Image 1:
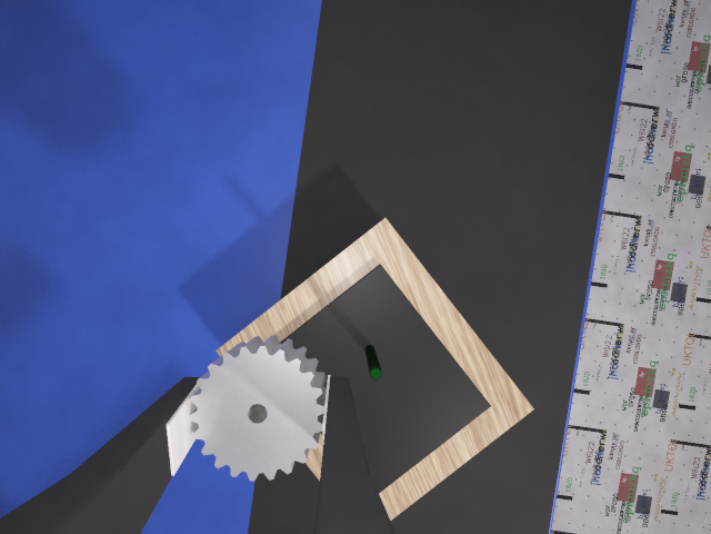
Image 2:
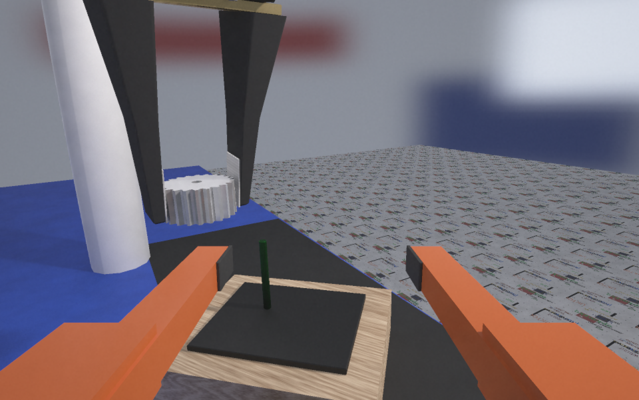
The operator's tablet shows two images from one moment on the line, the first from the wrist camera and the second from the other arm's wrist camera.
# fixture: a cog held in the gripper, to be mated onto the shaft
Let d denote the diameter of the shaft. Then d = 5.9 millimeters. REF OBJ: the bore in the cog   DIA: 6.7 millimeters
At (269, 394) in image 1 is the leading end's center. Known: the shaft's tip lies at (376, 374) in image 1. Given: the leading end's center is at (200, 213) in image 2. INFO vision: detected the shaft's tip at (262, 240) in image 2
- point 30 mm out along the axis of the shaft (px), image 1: (381, 393)
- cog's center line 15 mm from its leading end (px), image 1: (261, 407)
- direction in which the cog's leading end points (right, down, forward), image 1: [-0.01, -0.03, 1.00]
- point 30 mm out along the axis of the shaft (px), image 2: (259, 201)
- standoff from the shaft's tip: 30 mm
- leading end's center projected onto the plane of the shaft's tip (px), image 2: (205, 256)
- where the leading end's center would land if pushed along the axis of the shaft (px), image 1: (281, 374)

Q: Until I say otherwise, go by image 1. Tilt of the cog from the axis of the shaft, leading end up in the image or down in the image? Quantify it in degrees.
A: 0°

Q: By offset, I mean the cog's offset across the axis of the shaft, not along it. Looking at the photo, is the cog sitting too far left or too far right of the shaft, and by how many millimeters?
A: Too far left, 44 mm

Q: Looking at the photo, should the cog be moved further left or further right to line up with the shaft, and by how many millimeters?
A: Further right, 44 mm

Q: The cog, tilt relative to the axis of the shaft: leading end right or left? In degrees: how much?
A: 0°
